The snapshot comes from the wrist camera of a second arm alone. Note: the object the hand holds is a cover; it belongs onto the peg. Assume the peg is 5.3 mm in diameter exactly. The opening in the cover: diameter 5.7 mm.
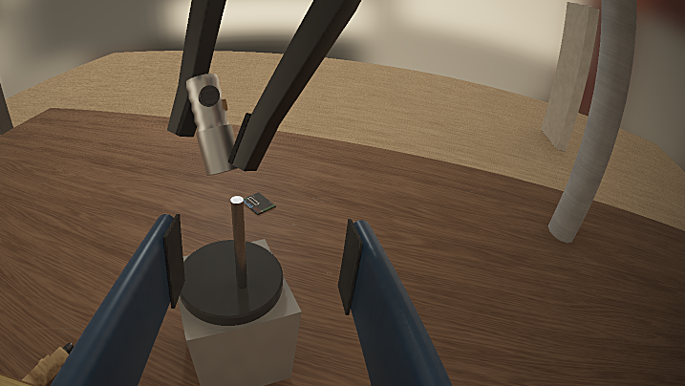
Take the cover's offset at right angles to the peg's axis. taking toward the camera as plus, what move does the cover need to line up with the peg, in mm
-1.3 mm
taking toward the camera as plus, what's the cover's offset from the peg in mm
+1.3 mm
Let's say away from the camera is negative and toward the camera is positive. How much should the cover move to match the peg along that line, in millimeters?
-1.3 mm
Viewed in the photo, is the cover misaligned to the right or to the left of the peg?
Left
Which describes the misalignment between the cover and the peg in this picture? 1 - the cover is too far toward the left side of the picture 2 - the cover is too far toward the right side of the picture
1
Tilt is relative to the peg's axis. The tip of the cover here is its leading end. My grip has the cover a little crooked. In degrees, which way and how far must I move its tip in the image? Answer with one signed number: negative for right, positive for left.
10°
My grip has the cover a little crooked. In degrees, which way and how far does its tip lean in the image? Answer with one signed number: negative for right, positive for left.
-10°
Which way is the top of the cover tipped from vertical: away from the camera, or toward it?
away
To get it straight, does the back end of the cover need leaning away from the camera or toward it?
Toward the camera
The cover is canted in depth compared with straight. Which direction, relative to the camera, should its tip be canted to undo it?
Away from the camera
